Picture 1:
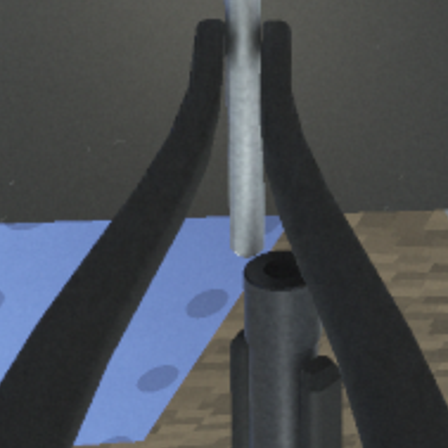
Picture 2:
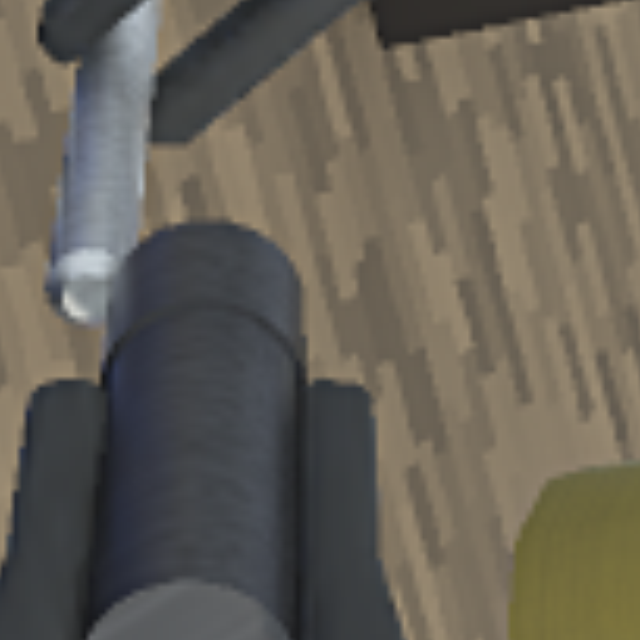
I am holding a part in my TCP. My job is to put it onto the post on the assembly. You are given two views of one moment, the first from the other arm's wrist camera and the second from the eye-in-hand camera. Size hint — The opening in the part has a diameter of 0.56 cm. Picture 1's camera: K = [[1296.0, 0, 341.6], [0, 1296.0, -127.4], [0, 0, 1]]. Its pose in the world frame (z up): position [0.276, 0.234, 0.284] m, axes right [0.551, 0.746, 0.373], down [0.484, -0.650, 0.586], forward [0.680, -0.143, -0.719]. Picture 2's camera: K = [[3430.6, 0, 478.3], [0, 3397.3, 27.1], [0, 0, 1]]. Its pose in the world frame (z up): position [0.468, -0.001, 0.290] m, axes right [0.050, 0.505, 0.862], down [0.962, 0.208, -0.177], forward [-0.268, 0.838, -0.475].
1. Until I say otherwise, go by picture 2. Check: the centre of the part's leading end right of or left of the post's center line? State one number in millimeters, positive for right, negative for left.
6.9

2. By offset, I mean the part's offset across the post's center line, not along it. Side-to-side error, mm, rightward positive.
6.9 mm
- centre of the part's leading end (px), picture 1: (282, 268)
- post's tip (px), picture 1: (247, 252)
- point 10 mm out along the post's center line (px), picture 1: (248, 312)
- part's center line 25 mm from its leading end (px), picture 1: (284, 418)
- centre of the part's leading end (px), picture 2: (207, 304)
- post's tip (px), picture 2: (88, 297)
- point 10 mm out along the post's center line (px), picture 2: (78, 380)
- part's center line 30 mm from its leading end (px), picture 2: (193, 579)
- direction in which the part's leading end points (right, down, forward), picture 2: [-0.05, -0.39, 0.92]
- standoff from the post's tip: 0.1 mm
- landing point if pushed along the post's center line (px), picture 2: (207, 303)
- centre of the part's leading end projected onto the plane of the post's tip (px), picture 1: (282, 267)

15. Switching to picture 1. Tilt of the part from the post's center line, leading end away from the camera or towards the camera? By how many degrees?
0°

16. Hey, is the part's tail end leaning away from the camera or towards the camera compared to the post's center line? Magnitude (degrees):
0°
